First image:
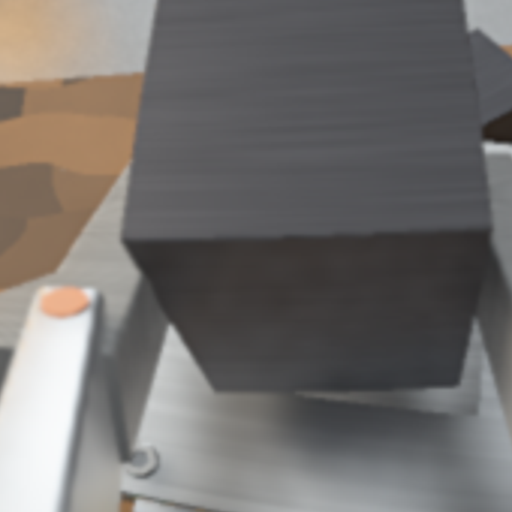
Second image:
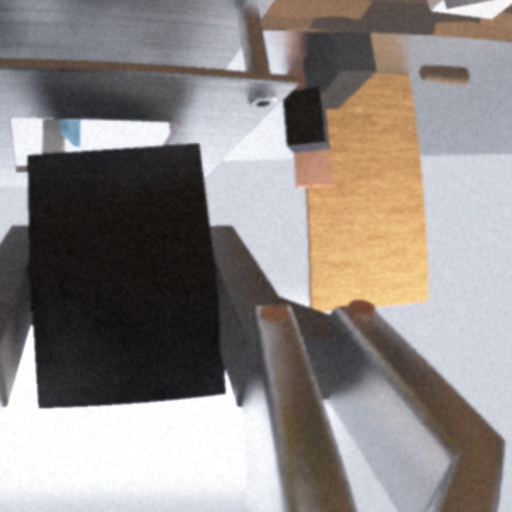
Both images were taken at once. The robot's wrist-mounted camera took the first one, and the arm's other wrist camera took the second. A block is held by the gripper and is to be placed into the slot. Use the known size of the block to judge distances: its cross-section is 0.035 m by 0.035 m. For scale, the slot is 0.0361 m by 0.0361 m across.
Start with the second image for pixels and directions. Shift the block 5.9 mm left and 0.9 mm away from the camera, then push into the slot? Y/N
No. Swing the block's back end 2° left, pivoting on its leading end. Twist it 9° clockwise, as seen from its back end. Then make that move, and push it straight in.
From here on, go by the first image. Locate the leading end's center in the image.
[335, 282]
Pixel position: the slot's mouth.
[374, 295]
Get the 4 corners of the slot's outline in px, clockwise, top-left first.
[283, 185], [494, 209], [478, 416], [239, 385]
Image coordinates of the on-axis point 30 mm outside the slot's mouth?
[377, 201]
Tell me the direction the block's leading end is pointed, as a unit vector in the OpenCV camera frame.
[0.07, 0.62, 0.78]
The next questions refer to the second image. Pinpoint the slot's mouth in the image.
[89, 150]
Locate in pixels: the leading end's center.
[114, 175]
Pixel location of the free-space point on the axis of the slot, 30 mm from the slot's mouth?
[91, 276]
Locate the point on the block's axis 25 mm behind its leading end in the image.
[122, 282]
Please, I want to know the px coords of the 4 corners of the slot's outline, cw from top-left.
[9, 117], [182, 123], [147, 175], [15, 172]
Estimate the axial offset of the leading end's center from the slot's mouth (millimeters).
6.6
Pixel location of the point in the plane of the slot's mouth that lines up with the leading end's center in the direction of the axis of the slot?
[113, 148]
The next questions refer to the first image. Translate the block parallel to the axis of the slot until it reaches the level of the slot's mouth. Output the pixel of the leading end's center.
[336, 300]
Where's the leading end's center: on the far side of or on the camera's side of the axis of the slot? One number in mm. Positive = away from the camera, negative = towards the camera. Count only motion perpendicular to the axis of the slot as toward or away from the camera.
-0.8
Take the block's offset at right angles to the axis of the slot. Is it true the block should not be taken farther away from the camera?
No
